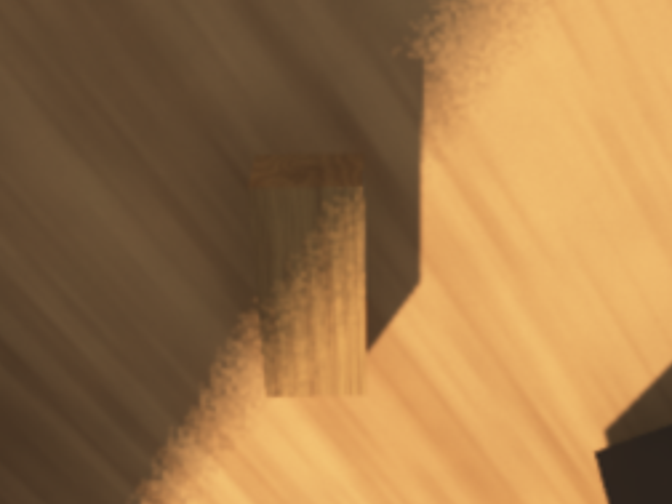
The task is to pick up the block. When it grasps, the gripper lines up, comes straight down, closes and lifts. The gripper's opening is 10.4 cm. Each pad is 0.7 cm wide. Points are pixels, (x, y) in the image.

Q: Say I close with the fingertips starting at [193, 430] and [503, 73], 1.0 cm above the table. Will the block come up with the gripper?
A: Yes
